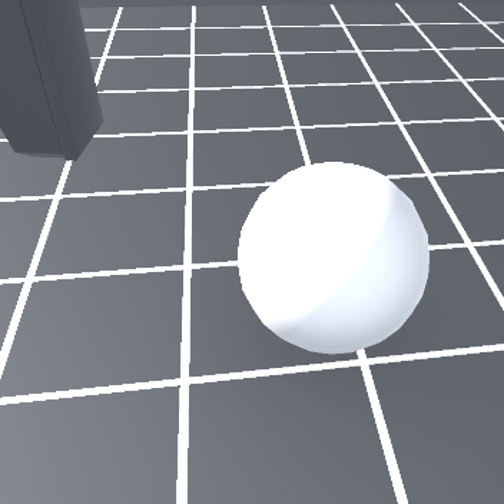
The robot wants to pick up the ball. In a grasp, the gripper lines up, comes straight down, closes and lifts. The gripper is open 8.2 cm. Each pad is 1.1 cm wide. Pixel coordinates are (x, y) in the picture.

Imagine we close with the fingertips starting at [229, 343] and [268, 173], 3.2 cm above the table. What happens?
It slips out as the fingers close.
